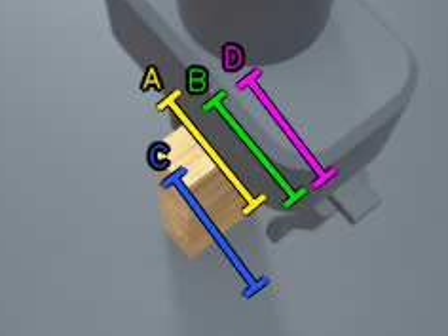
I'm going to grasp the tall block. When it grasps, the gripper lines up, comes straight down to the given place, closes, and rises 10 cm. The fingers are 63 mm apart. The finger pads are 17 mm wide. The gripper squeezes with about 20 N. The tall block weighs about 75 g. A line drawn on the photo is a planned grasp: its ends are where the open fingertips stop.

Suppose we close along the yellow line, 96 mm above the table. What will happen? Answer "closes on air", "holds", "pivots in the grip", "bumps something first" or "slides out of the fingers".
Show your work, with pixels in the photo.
Open fingertips: (168, 100) and (254, 204)
Way in: clear.
The fingers overlap it by 19 mm from their tips.
Width at the pads: 23 mm
Once gripped, the pads press on it head-on.
Weight: about 75 g
Center of mass: (211, 183), 0 mm horizontally from the middle of where it's gripped
The pads can hold that.
Answer: holds
